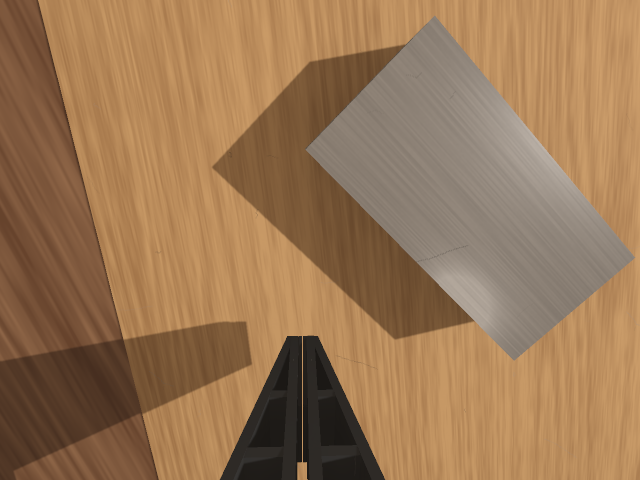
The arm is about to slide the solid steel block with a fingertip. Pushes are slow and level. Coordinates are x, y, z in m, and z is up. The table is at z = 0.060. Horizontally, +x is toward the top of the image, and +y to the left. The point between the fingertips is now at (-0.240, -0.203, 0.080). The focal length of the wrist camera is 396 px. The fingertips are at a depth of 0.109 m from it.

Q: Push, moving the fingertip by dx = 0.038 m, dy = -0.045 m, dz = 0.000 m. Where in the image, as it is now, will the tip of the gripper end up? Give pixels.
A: (477, 223)

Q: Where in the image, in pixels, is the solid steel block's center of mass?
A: (458, 199)

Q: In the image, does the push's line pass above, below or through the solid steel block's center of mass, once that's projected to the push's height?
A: Below it

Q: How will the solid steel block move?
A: It slides, and turns counterclockwise by about 15° (seen from above).
